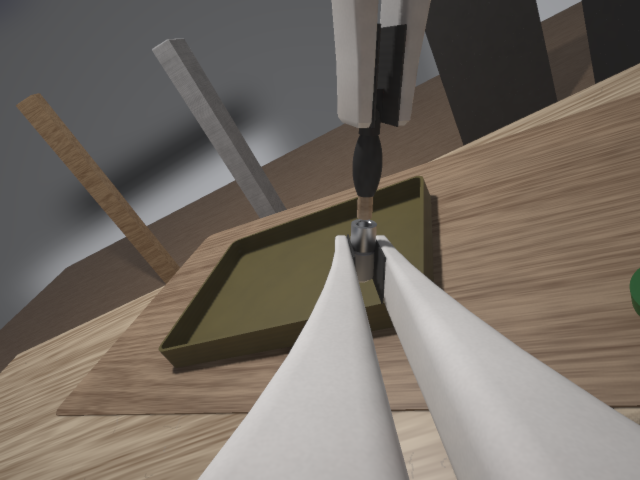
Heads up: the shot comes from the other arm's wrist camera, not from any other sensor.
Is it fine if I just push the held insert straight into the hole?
Yes. It's lined up and straight, so guide it straight in.
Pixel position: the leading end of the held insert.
(364, 217)
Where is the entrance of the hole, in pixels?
(364, 223)
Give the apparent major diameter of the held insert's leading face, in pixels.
15 px
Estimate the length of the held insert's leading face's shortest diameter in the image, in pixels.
5 px
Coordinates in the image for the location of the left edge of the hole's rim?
(356, 223)
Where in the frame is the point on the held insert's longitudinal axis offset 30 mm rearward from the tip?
(369, 136)
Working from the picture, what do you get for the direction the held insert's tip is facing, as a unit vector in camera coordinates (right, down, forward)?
[0.00, 0.91, 0.42]
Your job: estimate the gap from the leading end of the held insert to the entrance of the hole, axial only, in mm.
2.6 mm
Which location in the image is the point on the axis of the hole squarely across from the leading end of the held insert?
(364, 217)
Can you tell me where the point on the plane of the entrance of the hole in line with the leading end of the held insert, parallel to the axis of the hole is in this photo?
(364, 223)
